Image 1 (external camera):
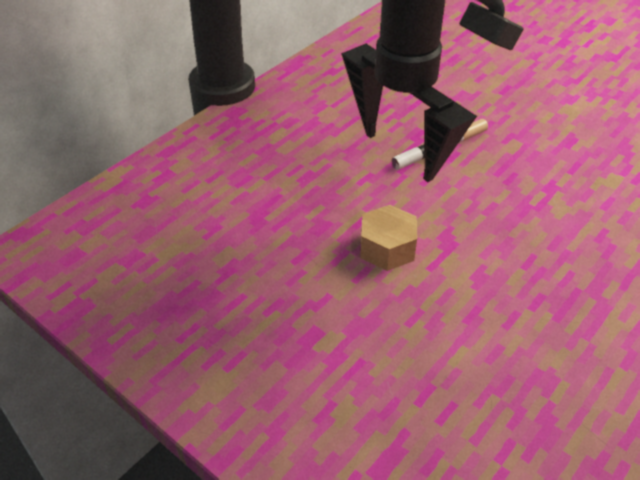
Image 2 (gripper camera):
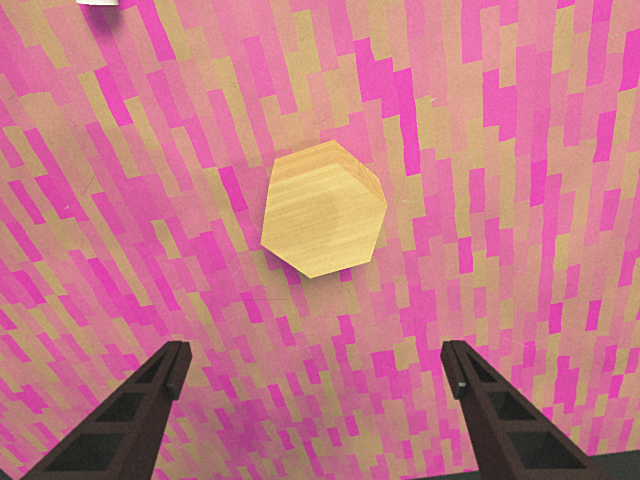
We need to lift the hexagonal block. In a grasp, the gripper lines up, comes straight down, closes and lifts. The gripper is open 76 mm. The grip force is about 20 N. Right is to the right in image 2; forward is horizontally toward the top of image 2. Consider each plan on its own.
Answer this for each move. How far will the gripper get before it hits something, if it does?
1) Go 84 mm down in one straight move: All the way
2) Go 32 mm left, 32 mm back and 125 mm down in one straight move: About 93 mm
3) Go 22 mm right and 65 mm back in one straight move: All the way
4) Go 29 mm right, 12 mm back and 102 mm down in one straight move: About 92 mm
